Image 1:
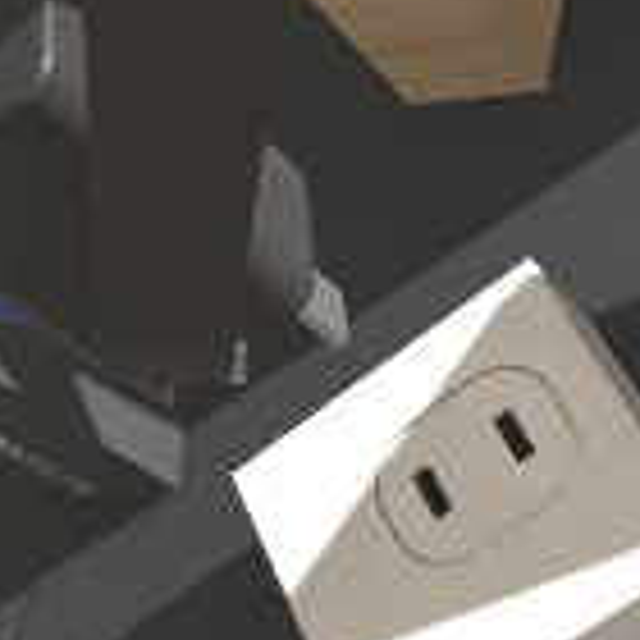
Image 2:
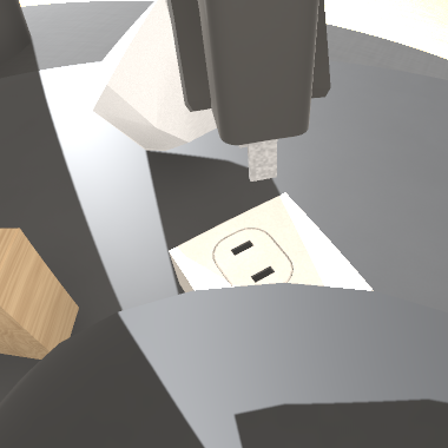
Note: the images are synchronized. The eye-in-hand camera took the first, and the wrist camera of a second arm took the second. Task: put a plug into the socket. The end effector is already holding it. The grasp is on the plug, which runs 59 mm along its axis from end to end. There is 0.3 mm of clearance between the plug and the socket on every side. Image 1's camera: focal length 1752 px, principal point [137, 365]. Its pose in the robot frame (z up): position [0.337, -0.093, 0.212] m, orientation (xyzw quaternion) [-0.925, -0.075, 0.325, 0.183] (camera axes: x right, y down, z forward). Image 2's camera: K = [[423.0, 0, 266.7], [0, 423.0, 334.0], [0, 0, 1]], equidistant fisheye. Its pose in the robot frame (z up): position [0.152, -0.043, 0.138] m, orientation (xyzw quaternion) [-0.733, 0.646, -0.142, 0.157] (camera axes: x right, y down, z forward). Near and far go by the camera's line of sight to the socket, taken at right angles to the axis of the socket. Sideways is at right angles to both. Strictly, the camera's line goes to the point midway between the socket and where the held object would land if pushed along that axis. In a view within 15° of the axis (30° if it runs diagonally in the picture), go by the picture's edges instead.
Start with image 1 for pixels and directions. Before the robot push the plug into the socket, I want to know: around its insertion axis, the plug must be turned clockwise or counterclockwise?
Counterclockwise

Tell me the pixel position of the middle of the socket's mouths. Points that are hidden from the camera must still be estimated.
[472, 464]

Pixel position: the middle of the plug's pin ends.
[290, 340]

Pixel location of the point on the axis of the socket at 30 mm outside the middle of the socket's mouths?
[358, 373]

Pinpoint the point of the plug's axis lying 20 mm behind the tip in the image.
[187, 259]

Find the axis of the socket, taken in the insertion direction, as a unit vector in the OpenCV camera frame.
[0.57, 0.39, 0.72]

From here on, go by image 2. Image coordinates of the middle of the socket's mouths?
[252, 260]

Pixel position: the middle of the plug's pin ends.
[256, 161]

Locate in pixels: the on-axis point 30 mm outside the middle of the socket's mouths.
[249, 198]

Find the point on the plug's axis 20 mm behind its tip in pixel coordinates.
[254, 94]

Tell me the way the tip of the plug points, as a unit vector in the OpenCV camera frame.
[0.01, 0.41, 0.91]

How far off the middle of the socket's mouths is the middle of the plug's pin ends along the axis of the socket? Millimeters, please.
44.2 mm

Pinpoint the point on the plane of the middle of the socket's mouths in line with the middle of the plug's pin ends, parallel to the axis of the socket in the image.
[258, 261]

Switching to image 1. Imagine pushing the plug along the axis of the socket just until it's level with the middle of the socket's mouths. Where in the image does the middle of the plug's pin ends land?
[468, 479]

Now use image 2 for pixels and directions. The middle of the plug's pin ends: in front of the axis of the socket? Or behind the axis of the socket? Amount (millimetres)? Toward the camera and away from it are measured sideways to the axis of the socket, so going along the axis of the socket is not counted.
In front, 0.5 mm

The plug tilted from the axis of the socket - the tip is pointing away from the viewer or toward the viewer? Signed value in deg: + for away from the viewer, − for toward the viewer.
0.4
